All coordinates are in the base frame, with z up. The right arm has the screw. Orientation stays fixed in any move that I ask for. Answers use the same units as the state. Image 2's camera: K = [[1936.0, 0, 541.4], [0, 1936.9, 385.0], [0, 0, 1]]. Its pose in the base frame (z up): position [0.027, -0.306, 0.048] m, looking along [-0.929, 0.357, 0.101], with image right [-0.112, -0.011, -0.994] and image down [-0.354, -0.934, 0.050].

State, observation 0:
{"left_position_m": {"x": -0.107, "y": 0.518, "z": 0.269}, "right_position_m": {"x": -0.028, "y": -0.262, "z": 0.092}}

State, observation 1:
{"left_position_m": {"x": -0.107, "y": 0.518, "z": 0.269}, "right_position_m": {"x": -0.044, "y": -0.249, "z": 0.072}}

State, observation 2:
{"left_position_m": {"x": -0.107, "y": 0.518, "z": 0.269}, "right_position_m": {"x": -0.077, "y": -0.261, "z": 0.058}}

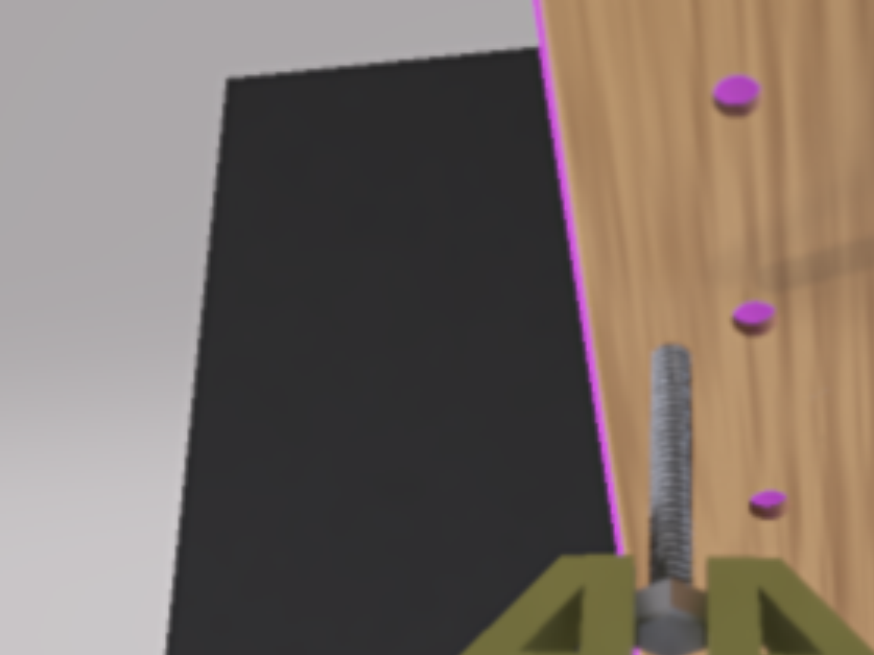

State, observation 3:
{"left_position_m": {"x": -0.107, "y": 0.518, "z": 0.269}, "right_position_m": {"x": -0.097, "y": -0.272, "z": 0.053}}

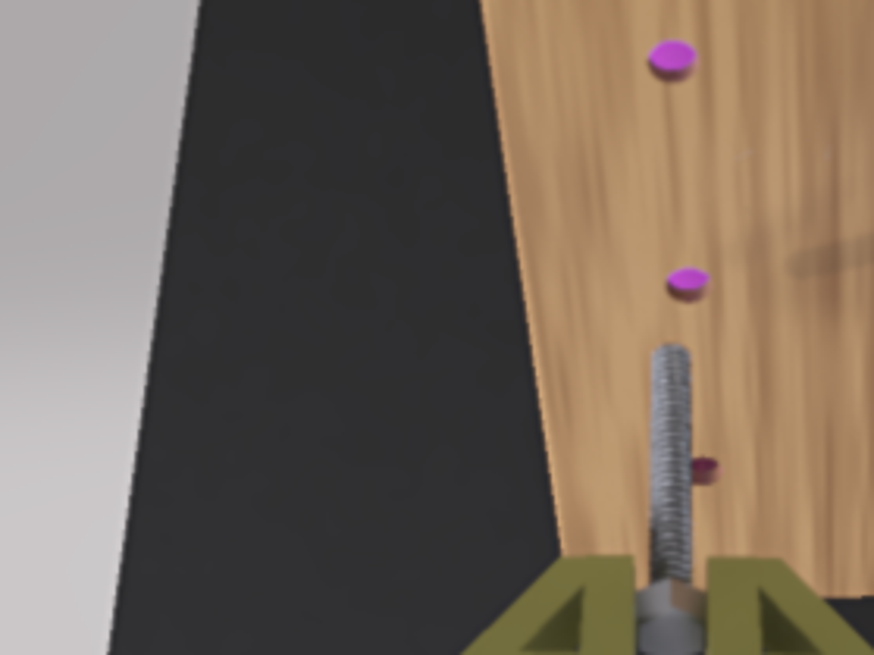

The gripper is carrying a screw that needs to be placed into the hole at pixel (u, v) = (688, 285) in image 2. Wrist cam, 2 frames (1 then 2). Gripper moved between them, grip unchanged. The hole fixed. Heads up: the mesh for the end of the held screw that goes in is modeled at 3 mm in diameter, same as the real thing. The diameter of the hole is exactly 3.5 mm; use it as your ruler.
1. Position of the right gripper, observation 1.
{"x": -0.044, "y": -0.249, "z": 0.072}
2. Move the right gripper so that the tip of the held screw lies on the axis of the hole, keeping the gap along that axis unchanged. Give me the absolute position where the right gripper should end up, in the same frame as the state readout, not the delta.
{"x": -0.096, "y": -0.272, "z": 0.052}
